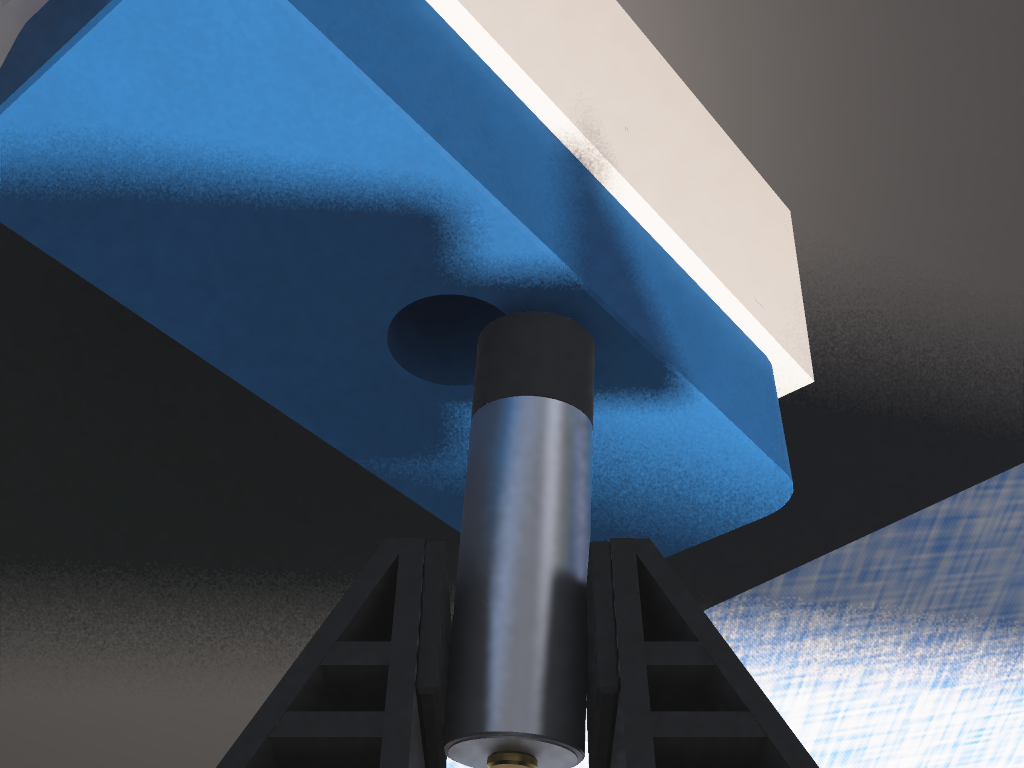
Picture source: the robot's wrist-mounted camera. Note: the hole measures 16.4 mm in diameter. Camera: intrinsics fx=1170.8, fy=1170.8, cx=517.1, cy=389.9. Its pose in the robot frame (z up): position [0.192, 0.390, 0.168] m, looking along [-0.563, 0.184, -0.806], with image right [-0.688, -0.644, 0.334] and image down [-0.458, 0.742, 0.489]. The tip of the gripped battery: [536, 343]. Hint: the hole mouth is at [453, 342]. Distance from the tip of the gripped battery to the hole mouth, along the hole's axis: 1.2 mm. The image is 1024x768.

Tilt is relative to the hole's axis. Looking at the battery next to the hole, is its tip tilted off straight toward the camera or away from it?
Its tip is tilted off toward the camera.
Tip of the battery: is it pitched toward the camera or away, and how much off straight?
Toward, 9°
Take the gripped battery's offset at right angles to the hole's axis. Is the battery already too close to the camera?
Yes
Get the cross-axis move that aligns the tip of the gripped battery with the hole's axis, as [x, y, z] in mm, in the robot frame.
[6.3, 7.2, -3.9]
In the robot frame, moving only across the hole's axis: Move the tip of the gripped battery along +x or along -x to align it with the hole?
+x
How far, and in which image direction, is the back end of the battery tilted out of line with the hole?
2° to the left
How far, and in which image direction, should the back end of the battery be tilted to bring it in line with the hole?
2° to the right
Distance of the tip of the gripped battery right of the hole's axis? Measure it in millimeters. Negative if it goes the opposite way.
10
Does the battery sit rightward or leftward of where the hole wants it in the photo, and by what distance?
Rightward, 10 mm
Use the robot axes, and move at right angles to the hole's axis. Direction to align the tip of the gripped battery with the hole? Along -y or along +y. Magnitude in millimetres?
+y, 7 mm
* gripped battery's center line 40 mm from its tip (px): [518, 659]
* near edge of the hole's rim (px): [452, 294]
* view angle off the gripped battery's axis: 55°
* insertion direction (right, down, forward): [0.01, -0.75, 0.66]
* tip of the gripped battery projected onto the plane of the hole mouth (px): [536, 336]
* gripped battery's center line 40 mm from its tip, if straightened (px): [535, 634]
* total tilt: 9°
